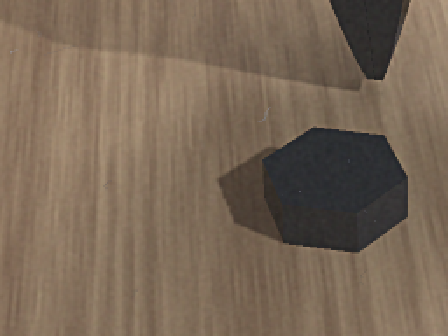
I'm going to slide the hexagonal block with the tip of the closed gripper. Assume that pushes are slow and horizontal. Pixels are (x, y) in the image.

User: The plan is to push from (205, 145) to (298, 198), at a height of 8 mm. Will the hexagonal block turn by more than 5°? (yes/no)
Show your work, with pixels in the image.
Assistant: In the image, it goes mostly right.
The center of mass is at (335, 188).
The push's line passes below the center of mass.
Pushing right, below the center of mass, turns it counterclockwise.
Answer: yes
